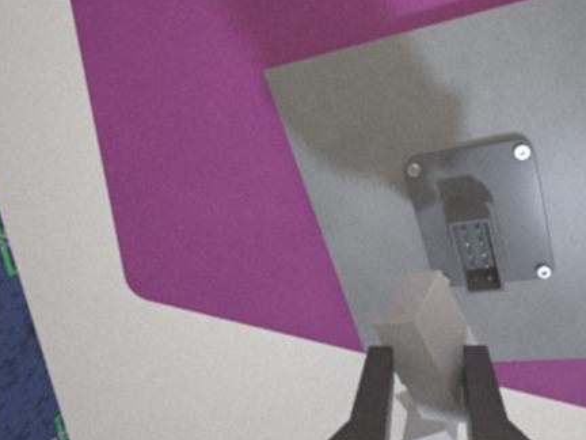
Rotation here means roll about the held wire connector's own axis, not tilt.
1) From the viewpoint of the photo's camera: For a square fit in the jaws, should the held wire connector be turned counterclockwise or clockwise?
clockwise

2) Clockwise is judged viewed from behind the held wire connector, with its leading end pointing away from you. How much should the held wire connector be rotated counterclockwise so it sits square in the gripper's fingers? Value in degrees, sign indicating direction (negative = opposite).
-27

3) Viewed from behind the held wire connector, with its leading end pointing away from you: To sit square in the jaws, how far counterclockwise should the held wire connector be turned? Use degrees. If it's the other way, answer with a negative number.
-27
